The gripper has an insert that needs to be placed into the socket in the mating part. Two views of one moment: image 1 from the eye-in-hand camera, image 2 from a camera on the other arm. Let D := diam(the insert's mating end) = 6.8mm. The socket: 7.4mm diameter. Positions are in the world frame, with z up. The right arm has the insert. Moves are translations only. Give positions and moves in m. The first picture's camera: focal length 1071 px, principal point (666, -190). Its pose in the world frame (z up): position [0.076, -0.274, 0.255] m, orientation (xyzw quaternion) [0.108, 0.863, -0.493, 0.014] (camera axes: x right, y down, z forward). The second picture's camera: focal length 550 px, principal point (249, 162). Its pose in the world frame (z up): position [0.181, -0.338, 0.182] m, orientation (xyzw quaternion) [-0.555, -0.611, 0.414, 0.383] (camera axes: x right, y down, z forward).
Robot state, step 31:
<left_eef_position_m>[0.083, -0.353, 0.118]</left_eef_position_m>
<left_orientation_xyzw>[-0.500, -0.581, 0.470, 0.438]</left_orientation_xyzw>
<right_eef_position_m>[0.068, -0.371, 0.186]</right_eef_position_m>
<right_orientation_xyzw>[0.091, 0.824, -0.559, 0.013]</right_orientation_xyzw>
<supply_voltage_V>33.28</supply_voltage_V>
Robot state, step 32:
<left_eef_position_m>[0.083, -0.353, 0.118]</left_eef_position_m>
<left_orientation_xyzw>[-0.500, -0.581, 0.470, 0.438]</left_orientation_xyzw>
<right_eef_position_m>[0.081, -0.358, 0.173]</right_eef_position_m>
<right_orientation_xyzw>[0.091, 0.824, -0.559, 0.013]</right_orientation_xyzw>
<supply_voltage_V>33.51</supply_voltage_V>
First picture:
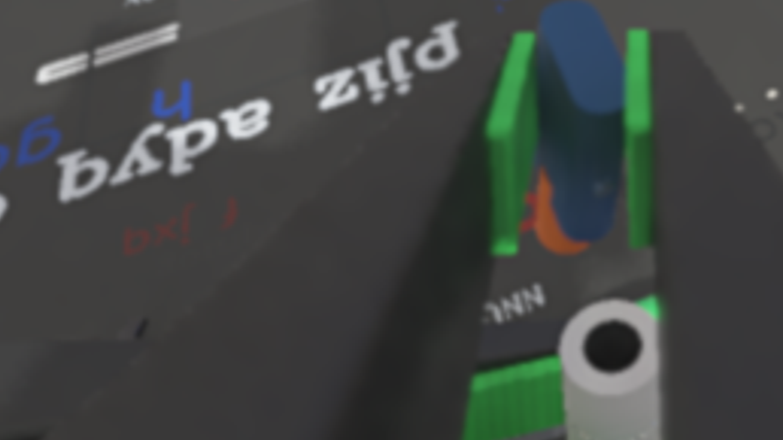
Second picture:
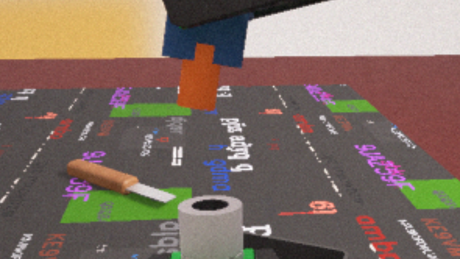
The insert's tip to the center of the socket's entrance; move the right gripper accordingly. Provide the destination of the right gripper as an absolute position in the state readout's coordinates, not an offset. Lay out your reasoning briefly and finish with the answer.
Now at [0.081, -0.358, 0.173]
Move by [-0.002, 0.002, -0.020]
x: 0.081 - 0.002 = 0.079
y: -0.358 + 0.002 = -0.356
z: 0.173 - 0.020 = 0.153
Answer: [0.079, -0.356, 0.153]
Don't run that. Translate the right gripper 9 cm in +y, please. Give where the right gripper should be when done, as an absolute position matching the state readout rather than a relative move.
[0.081, -0.268, 0.173]
